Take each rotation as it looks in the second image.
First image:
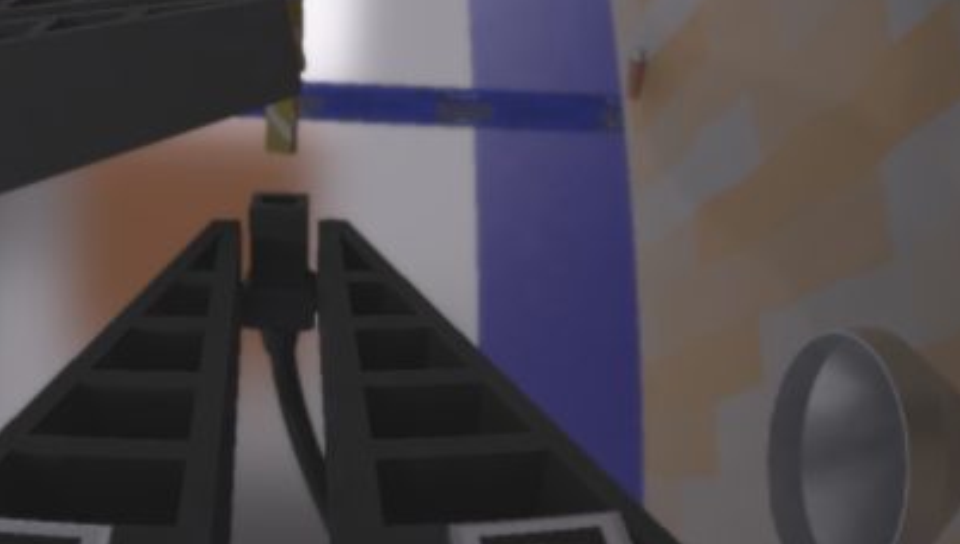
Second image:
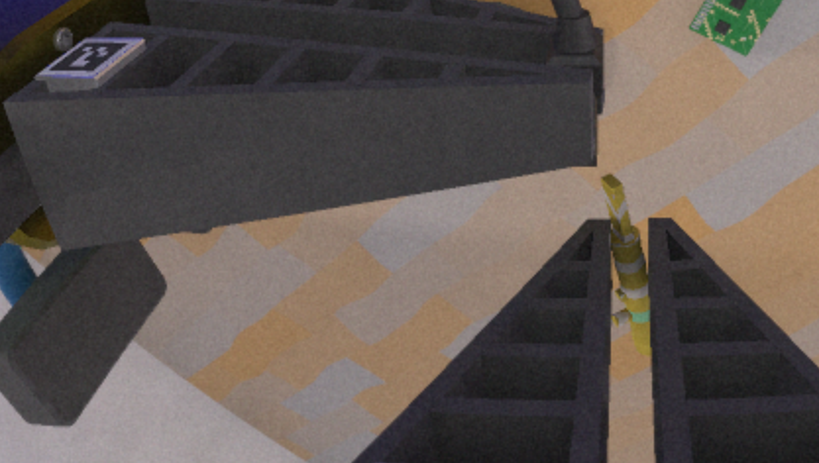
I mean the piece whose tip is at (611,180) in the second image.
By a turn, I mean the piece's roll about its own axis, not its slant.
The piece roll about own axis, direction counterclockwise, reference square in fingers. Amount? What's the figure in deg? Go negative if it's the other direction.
29
